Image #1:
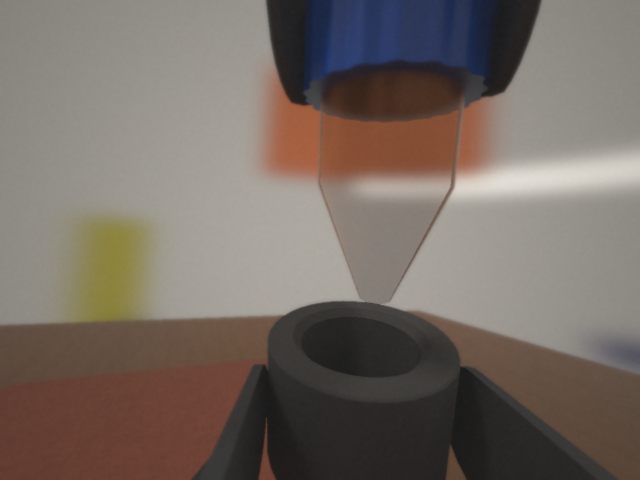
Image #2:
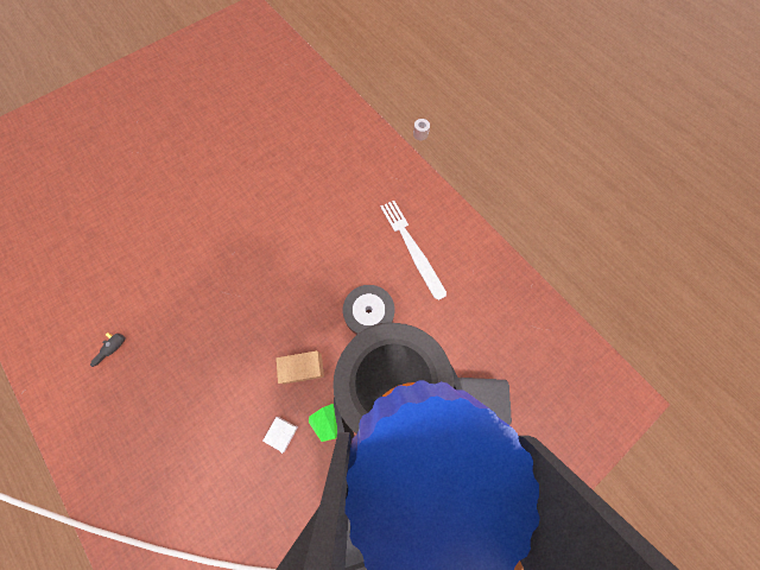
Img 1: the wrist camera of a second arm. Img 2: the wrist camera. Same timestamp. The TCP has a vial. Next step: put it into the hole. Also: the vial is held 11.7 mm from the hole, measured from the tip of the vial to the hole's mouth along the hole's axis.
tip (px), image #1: [374, 298]
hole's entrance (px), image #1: [359, 334]
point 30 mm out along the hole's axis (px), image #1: [367, 209]
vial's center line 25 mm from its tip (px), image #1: [383, 176]
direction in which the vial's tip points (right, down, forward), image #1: [-0.04, 0.99, 0.16]
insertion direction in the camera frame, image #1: [-0.04, 0.99, 0.16]
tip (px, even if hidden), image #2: [406, 409]
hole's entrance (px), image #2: [394, 383]
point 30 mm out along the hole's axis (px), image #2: [402, 404]
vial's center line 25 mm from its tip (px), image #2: [417, 436]
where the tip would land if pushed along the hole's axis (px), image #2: [402, 401]
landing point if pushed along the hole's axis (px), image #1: [371, 349]
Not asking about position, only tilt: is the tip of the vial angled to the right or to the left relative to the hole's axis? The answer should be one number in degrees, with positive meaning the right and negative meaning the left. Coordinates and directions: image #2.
0
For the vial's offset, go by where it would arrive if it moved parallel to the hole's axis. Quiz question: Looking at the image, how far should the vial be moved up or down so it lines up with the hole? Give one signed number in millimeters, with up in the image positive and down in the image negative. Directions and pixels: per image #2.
+6.1 mm
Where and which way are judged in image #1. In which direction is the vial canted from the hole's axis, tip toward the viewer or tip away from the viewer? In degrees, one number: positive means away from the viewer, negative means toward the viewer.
0
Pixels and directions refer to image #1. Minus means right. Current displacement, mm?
-2.7 mm
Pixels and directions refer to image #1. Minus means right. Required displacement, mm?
2.7 mm
